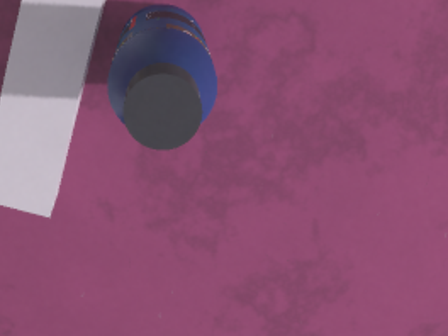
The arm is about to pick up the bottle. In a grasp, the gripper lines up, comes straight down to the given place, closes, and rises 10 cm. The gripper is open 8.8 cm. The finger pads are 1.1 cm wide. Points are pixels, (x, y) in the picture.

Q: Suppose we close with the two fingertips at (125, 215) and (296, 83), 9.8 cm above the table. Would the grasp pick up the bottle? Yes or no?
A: No
